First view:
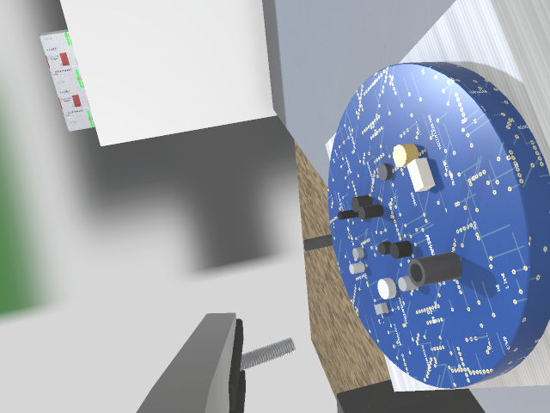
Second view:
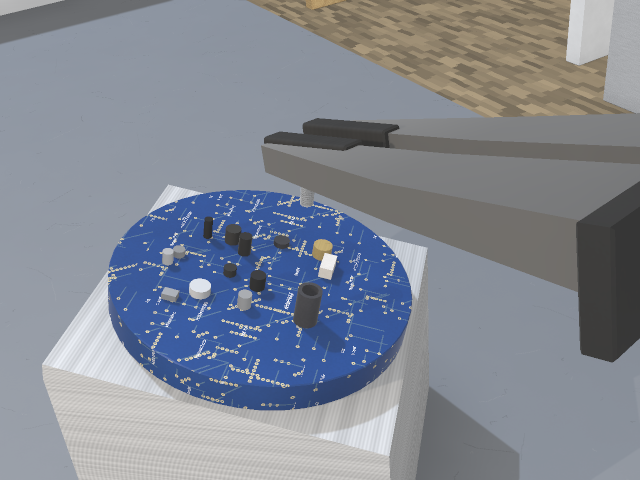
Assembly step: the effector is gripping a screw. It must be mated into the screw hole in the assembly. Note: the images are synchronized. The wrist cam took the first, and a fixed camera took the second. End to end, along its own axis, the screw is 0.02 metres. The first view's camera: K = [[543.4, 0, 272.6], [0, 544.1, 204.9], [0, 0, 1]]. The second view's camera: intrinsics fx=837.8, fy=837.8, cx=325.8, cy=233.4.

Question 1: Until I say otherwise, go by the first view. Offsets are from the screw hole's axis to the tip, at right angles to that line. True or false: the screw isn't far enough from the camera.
False
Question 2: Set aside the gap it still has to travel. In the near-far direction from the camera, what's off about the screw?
It's too far from the camera.
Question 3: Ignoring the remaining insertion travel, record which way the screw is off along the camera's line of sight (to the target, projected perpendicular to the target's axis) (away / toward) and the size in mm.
Away, 4 mm
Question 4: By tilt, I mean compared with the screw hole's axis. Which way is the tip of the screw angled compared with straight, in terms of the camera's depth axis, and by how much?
Toward the camera, 3°
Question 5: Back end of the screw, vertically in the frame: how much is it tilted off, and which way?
6°, down
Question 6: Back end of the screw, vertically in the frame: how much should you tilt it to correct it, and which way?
6°, up
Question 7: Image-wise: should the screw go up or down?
Up
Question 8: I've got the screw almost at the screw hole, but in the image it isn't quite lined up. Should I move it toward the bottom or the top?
top
